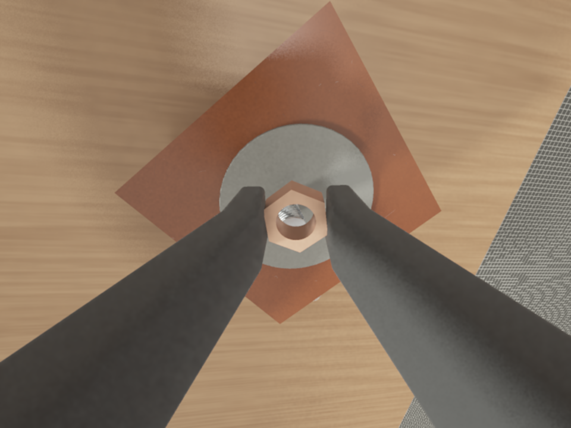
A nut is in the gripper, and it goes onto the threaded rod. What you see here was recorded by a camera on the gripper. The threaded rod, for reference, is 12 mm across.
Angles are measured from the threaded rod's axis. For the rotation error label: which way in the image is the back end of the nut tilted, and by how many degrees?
Left, 9°
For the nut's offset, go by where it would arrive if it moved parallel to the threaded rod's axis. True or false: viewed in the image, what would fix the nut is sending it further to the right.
False
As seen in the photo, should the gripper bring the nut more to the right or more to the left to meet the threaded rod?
It should bring it more to the left.
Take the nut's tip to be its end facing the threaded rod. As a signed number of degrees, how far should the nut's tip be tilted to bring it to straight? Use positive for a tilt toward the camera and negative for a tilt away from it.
+6°
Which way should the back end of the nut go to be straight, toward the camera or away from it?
Away from the camera, by 6°.
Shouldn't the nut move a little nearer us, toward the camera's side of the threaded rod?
No
